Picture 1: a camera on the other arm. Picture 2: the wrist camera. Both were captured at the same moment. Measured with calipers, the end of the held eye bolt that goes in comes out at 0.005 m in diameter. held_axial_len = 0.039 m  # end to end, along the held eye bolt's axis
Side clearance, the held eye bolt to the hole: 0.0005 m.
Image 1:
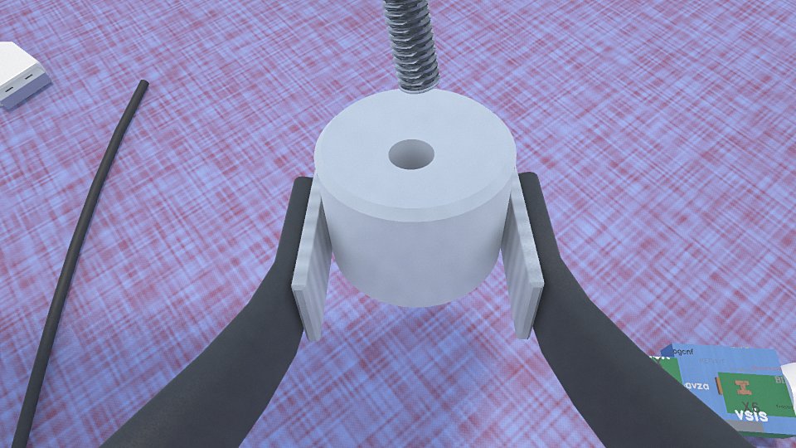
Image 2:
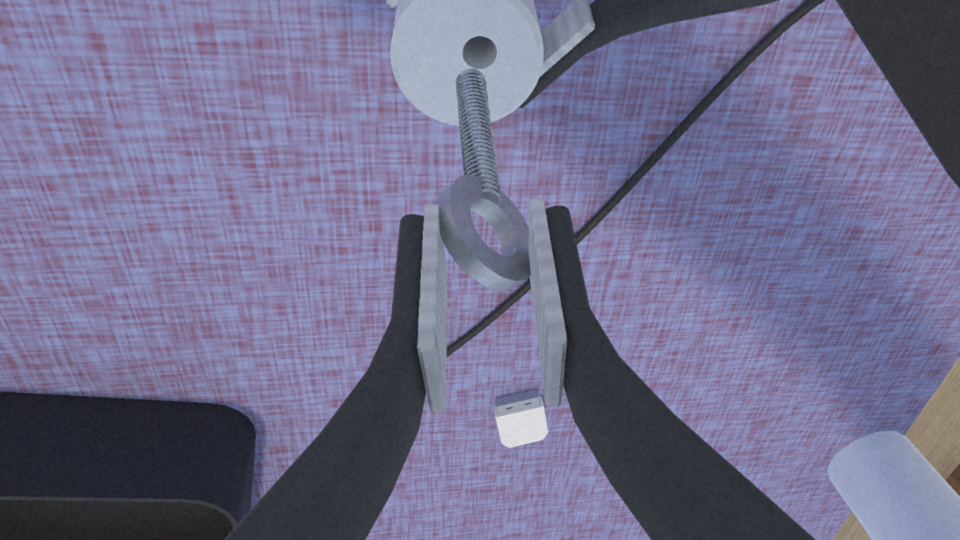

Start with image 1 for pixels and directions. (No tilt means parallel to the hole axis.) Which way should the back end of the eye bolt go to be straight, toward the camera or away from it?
Toward the camera, by 5°.
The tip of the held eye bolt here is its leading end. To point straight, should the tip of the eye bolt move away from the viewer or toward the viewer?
away
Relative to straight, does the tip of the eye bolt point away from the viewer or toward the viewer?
toward
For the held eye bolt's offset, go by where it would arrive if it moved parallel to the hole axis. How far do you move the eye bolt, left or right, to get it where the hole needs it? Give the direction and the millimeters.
1.1 mm left
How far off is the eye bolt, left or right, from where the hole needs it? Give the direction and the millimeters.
1.1 mm right
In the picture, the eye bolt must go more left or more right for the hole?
More left
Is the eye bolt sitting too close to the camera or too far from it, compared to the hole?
Too far
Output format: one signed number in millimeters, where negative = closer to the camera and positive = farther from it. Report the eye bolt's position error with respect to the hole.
1.4
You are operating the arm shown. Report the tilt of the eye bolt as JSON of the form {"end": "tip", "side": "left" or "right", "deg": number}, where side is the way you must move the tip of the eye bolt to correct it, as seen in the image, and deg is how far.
{"end": "tip", "side": "left", "deg": 9}
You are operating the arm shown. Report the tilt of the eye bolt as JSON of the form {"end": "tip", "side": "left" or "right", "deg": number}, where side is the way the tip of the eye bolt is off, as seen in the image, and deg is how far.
{"end": "tip", "side": "right", "deg": 9}
